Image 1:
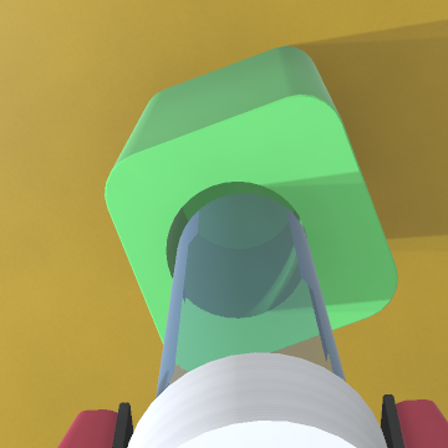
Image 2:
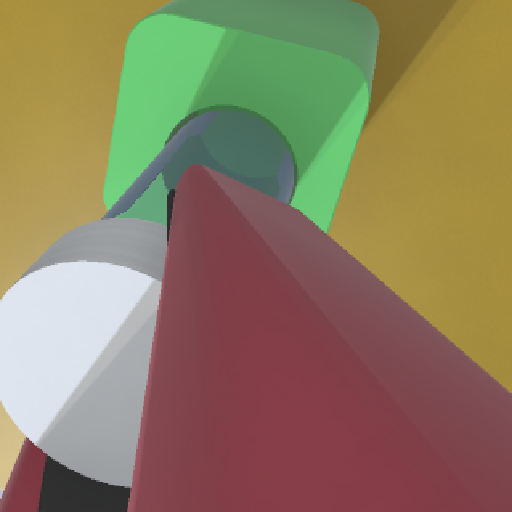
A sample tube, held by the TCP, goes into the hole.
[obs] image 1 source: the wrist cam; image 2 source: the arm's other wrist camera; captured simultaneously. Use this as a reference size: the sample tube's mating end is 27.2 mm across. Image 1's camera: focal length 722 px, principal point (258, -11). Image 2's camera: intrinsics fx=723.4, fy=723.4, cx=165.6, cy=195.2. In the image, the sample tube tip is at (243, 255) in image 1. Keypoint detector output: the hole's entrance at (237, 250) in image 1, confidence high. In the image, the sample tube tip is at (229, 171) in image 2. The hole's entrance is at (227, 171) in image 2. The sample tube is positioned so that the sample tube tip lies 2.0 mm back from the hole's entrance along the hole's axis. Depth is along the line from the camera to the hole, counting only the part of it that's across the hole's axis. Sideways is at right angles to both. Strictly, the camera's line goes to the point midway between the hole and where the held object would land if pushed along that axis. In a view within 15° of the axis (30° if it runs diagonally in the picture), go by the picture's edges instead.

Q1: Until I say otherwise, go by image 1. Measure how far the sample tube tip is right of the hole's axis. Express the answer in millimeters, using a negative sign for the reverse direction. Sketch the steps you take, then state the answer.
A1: Tip at (243, 255), hole at (237, 250)
Gap along the axis ≈ 2.0 mm
Pushed straight in, it lands at (243, 251)
Its miss has a component of 6.0 px right
Scale that way ≈ 4.8 px/mm
Offset = 6.0 / 4.8 = 1.2 mm
=> 1.2

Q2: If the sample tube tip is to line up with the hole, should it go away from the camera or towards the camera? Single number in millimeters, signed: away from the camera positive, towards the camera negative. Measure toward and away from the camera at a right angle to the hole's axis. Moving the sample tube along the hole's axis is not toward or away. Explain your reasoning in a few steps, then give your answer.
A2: Image 1: tip at (243, 255), hole at (237, 250)
Image 2: tip at (229, 171), hole at (227, 171)
Let g be the gap along the axis, d the offset away from image 1's camera, and s the offset to the right in image 1
s ≈ 1.3 mm
In image 1 it looks 0.9 mm out along the axis: 0.43 g + 0.91 d - 0.01 s = 0.9
In image 2 it looks 0.3 mm across the axis (right is positive): 0.99 d + 0.13 s = 0.3
Solving: g = 1.8 mm, d = 0.1 mm
=> -0.1

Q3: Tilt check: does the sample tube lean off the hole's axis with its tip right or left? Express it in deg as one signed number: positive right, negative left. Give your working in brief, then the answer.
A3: Tip at (243, 255)
50 mm back along its center line: (253, 419)
If it were straight, that would be at (242, 423)
The difference has a component of 11.3 px right
At about 7.32 px/mm, that's 11.3 / 7.32 = 1.5 mm
Its tail end leans asin(1.5 / 50) = 2° that way, so its tip points left
=> -2
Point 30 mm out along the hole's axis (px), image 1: (235, 331)
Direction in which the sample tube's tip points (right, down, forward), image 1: [-0.05, -0.08, 1.00]
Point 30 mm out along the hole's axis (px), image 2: (192, 235)
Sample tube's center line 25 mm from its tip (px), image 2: (201, 219)
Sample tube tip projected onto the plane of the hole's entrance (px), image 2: (231, 167)
